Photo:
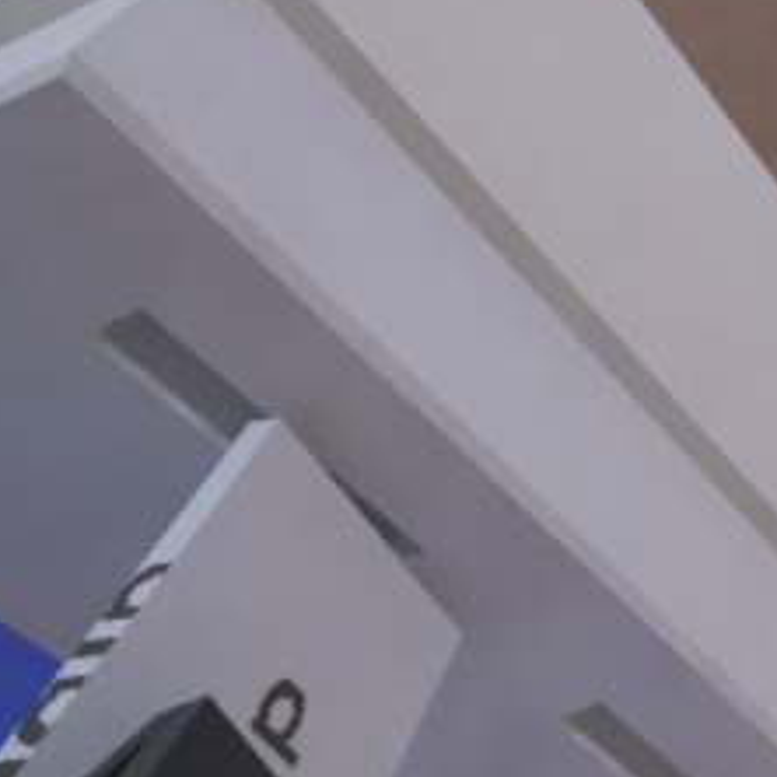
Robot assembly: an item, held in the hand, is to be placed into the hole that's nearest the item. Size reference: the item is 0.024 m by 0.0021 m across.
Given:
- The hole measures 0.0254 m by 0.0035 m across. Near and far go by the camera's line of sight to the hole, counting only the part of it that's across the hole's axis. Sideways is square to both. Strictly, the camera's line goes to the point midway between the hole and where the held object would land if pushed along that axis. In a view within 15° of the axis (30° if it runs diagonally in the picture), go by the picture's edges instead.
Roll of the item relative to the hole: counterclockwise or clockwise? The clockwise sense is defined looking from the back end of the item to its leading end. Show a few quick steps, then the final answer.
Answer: Across its leading end, its midline runs from [267, 417] to [450, 634]
Matched to the hole, that would run from [235, 425] to [479, 628]
So it's rolled about 12° clockwise
So: clockwise
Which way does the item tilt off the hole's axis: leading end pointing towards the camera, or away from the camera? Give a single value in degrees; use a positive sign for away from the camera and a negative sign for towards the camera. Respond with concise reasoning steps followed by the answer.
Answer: If it were straight, the item would be seen about 55° from end-on
It's seen about 61° from end-on
Its back end leans 61 - 55 = 6° away from the camera, so its leading end points towards the camera
So: -6
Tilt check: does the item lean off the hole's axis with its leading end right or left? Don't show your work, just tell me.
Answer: right
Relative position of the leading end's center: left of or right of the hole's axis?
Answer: right
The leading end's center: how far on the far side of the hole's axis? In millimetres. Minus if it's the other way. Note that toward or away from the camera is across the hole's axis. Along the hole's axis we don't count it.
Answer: 3.9
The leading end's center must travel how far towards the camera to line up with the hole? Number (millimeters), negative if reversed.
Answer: 3.9
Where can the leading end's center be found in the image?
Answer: [365, 533]
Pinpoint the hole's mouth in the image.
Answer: [269, 452]
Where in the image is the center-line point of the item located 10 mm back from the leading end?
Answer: [273, 687]
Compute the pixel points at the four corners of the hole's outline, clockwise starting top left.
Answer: [93, 336], [141, 314], [421, 553], [379, 571]
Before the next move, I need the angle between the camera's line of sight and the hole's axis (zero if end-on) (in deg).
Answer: 53
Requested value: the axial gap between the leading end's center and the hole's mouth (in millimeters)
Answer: 0.6
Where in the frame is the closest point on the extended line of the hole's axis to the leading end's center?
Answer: [264, 460]
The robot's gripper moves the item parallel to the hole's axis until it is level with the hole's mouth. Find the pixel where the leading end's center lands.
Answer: [369, 525]
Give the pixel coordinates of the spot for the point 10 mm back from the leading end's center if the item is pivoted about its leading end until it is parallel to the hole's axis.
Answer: [289, 680]
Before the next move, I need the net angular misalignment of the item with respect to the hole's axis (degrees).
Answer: 7
